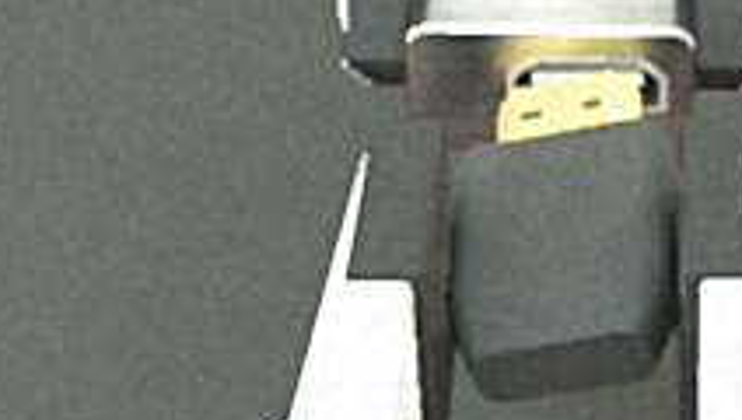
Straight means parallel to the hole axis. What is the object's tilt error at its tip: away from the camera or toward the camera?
The tip is off by 10° toward the camera.

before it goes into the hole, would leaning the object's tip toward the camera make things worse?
yes

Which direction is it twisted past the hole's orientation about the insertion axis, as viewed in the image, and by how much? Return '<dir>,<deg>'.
counterclockwise,16

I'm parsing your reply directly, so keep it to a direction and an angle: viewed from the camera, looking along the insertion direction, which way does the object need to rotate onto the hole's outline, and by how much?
clockwise 16°

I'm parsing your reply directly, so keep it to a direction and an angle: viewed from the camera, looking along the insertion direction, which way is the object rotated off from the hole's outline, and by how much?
counterclockwise 16°

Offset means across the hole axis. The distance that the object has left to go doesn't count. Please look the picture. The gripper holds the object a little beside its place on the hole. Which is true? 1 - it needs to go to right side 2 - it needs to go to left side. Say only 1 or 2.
1
